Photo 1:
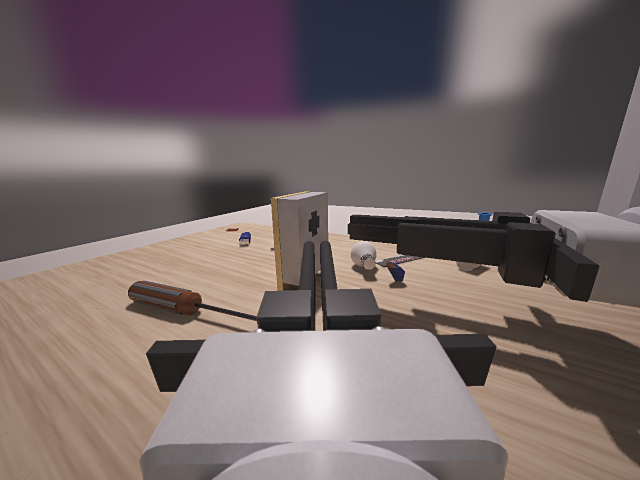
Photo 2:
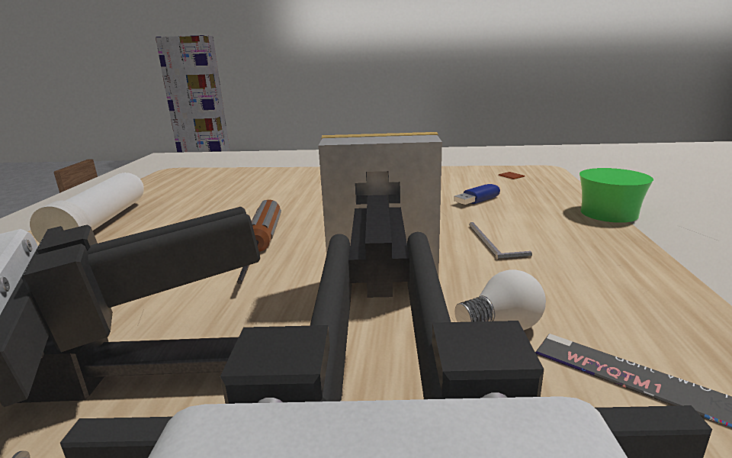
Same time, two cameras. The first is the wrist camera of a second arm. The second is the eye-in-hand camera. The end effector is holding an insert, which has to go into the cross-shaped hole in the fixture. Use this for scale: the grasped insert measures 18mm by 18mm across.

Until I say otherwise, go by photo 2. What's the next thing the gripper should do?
It's lined up and straight, so guide it straight in.
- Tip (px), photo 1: (351, 226)
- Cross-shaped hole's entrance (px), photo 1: (314, 223)
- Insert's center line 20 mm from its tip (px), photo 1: (377, 228)
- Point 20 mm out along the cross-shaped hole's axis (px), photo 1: (337, 225)
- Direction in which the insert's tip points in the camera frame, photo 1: [-0.90, -0.10, 0.43]
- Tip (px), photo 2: (378, 216)
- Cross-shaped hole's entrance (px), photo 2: (377, 193)
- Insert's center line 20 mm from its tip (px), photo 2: (378, 236)
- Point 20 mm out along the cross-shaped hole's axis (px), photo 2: (378, 207)
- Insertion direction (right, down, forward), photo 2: [0.00, -0.36, 0.93]
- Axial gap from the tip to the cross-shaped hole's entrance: 31.7 mm
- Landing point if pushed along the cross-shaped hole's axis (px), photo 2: (377, 193)
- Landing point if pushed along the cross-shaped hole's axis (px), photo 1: (314, 223)
